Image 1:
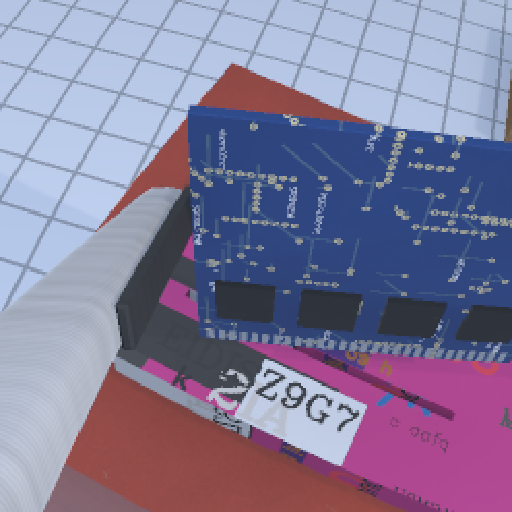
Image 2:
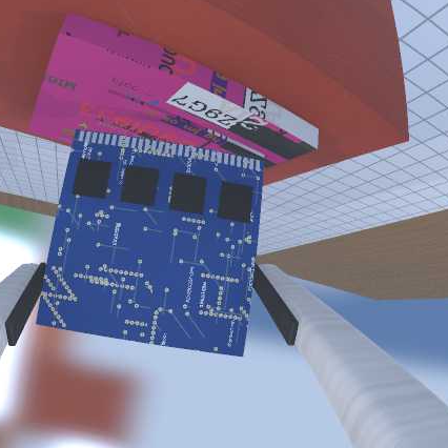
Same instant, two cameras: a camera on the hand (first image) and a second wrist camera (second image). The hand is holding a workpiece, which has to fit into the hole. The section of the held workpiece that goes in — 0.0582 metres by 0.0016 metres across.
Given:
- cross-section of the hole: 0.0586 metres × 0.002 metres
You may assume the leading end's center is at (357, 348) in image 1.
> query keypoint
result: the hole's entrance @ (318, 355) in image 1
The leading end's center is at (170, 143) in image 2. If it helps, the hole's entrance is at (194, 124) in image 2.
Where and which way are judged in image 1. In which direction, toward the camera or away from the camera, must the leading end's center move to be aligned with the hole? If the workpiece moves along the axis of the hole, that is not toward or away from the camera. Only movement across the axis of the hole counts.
Away
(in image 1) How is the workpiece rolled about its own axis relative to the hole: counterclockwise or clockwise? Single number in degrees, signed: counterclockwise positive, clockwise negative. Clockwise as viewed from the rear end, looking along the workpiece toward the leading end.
21
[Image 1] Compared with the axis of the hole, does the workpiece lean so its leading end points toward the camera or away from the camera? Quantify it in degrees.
Away, 2 deg
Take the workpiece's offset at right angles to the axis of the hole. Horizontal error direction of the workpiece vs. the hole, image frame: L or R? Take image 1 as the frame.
R
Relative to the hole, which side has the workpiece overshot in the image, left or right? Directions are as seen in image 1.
Right
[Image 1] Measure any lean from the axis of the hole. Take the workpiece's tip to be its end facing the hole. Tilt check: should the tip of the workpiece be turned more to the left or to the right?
left
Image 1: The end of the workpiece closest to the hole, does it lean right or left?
It leans right.
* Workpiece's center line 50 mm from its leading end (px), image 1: (410, 180)
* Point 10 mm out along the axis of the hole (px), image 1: (326, 331)
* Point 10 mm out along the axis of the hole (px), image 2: (189, 151)
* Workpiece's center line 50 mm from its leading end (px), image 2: (145, 309)
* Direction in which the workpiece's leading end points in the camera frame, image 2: [0.16, -0.98, 0.13]
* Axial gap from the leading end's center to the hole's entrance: 10 mm
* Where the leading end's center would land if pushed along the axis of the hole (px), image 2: (176, 116)
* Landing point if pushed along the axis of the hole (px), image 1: (348, 371)
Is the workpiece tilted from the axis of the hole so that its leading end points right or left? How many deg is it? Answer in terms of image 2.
Left, 3 deg
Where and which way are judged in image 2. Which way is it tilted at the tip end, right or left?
left
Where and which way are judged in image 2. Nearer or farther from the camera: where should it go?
farther
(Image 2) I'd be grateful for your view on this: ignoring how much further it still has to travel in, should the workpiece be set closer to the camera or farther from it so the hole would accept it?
farther
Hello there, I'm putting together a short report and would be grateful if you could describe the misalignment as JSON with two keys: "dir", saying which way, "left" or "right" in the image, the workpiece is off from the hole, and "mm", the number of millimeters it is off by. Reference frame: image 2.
{"dir": "left", "mm": 6}
